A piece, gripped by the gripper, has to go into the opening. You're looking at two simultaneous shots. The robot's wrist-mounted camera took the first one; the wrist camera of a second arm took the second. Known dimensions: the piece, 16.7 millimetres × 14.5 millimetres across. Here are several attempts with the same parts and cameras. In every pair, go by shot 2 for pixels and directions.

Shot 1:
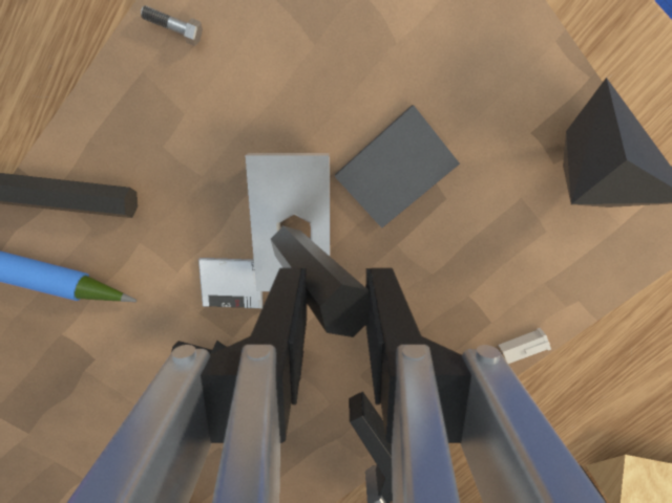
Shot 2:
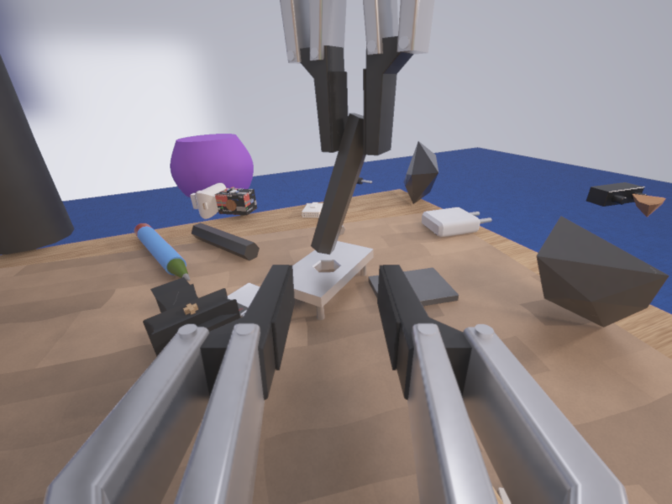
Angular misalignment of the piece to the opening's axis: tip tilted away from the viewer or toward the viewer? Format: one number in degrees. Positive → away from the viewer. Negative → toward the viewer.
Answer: 4
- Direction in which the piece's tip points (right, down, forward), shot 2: [-0.28, 0.83, 0.48]

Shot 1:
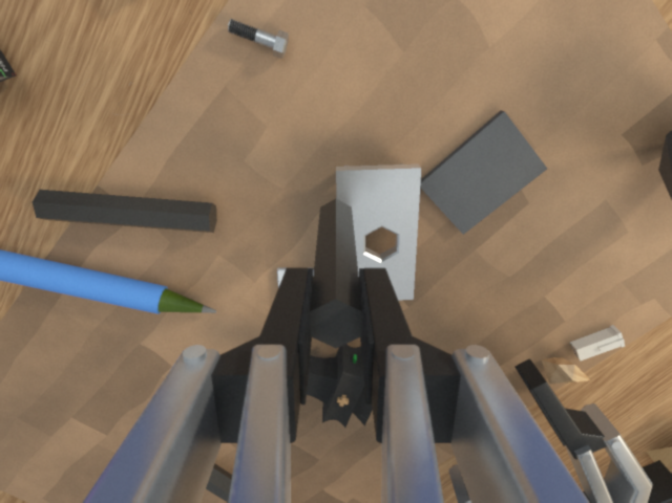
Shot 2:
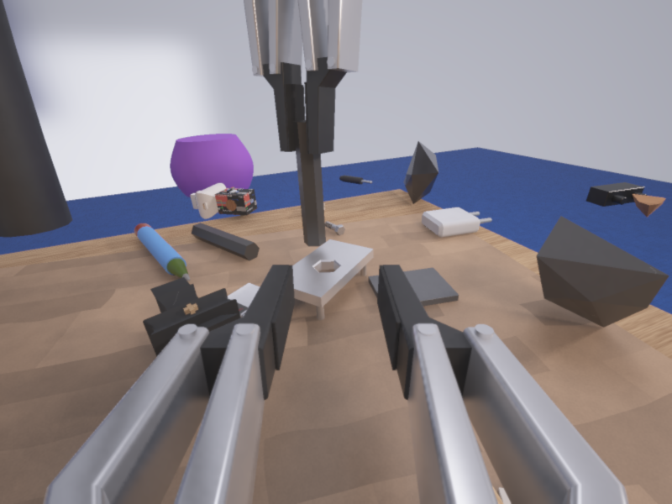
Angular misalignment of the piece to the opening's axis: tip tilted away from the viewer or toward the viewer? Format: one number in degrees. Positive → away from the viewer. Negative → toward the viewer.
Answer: -1
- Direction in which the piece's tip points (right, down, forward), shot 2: [0.04, 0.89, 0.45]

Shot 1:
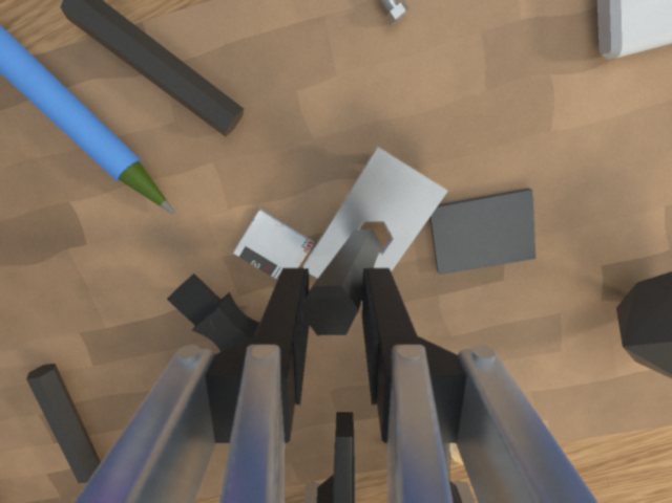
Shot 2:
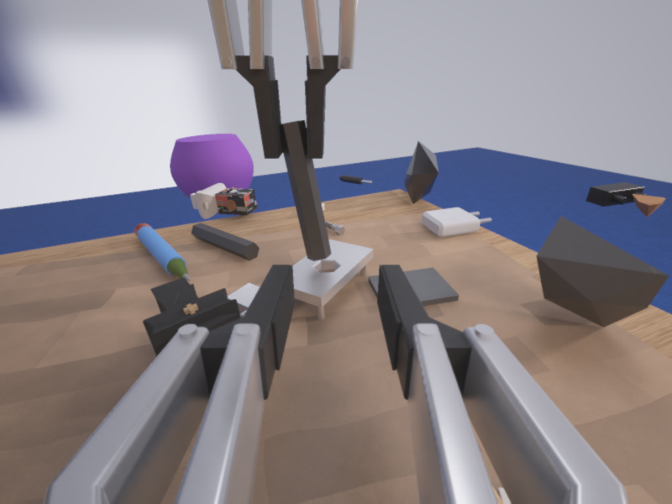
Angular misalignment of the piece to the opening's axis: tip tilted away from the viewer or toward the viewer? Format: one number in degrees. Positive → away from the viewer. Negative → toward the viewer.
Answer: -7
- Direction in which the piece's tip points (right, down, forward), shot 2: [0.18, 0.92, 0.34]
